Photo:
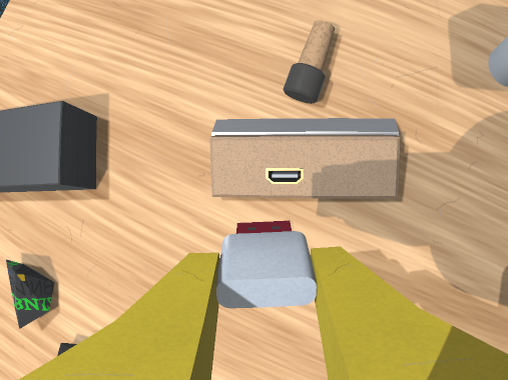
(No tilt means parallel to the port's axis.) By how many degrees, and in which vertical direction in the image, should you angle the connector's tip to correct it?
8° down
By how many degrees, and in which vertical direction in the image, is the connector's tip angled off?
8° up
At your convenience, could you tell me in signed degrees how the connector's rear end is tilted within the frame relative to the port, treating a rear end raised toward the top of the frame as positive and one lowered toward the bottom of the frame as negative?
-8°
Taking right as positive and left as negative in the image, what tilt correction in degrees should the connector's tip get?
8°
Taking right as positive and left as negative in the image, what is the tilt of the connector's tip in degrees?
-8°
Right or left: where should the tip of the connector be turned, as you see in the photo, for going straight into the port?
right
